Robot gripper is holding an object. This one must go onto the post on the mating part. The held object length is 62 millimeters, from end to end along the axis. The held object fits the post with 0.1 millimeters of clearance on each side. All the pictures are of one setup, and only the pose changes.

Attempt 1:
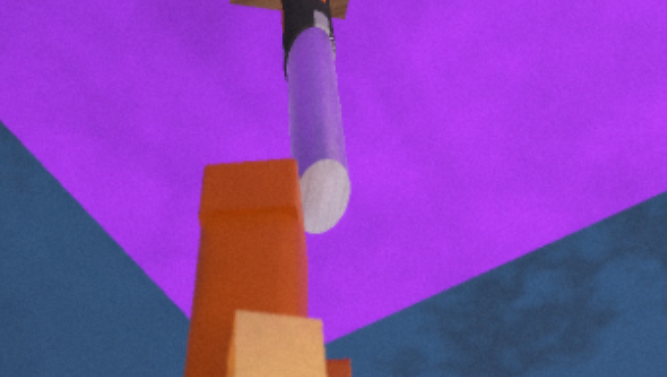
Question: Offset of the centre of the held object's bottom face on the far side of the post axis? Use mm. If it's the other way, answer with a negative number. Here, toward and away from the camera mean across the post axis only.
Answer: -2.3
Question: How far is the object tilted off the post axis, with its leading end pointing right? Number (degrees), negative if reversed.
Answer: 2.0
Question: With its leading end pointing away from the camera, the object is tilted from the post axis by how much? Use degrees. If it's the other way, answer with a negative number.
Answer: -2.5
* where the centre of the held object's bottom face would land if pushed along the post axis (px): (257, 191)

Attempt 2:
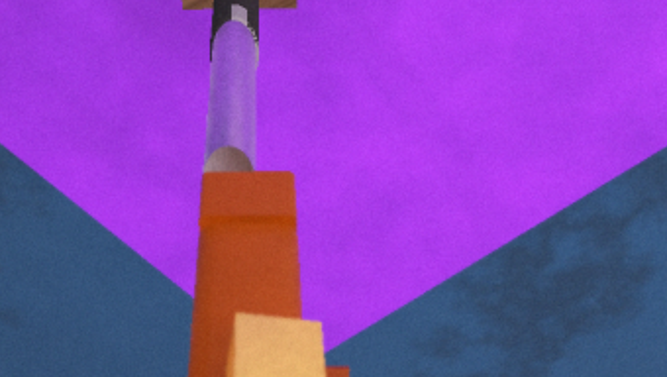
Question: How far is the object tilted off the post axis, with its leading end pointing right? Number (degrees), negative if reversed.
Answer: 0.0
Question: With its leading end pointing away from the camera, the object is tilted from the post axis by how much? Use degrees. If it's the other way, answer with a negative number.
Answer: 0.0
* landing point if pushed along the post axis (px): (249, 184)

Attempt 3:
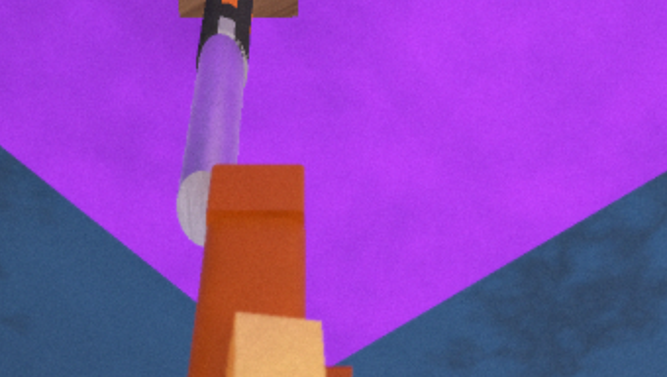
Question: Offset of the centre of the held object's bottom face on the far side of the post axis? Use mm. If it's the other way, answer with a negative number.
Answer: -0.9
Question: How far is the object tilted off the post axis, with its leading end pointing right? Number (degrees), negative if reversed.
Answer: 0.5
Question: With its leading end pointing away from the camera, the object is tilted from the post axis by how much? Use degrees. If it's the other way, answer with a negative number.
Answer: -1.7
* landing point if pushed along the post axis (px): (260, 211)
